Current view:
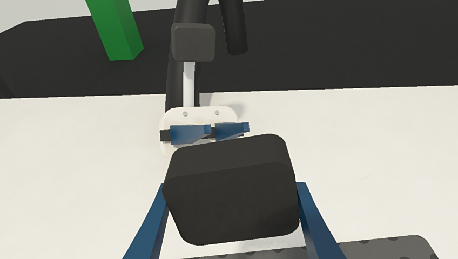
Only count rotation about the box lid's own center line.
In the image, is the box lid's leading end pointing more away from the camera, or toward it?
away
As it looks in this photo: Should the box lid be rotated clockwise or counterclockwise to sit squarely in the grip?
clockwise
